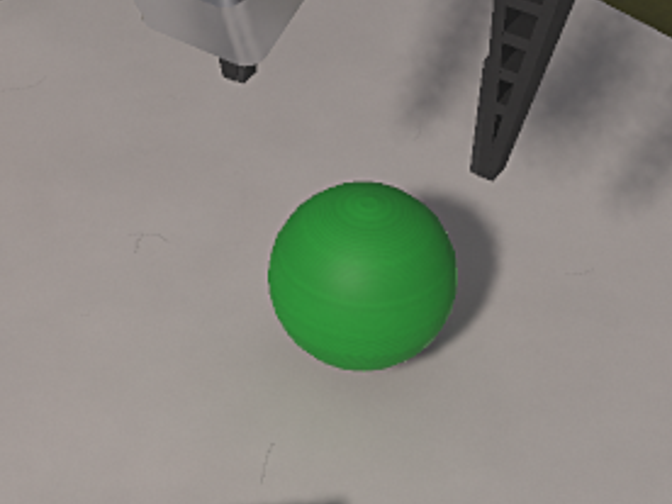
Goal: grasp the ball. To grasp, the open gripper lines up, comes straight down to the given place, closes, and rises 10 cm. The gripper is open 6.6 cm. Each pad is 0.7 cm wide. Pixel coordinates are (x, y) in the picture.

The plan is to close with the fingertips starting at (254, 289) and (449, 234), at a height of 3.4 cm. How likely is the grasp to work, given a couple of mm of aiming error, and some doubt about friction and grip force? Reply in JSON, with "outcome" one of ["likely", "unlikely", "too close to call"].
{"outcome": "likely"}
